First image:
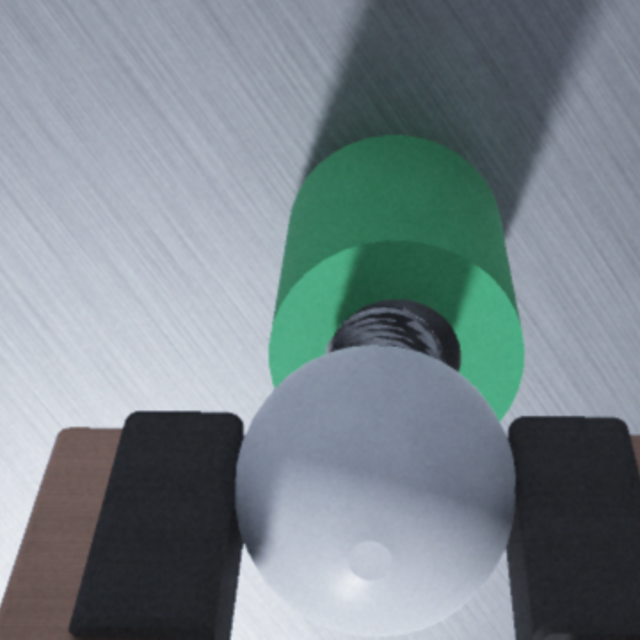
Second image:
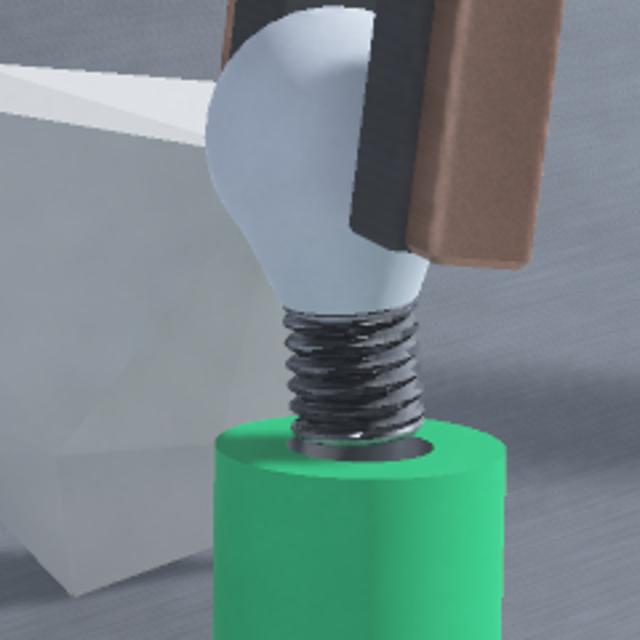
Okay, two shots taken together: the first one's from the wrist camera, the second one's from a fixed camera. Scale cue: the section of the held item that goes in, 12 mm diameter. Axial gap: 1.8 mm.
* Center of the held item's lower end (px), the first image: [385, 360]
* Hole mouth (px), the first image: [396, 358]
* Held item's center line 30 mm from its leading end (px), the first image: [373, 513]
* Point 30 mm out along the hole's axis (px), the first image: [398, 542]
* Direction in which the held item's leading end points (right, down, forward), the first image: [0.04, -0.22, 0.98]
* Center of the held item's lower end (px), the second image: [358, 428]
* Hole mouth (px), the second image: [360, 445]
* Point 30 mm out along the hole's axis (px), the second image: [366, 105]
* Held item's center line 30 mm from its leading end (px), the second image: [334, 92]
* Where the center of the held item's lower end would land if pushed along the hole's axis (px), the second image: [358, 448]
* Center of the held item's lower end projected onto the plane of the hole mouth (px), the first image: [385, 351]
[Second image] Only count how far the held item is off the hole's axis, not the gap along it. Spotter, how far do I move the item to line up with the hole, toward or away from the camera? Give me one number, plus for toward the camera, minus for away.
-1.3 mm
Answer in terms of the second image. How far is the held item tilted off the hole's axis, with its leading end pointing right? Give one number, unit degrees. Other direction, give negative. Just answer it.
5
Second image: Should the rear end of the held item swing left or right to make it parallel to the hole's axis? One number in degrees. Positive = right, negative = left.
5
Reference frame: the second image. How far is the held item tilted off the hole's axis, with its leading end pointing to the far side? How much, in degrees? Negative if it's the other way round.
4
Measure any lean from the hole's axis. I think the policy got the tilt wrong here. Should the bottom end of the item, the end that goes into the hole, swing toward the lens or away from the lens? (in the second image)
toward
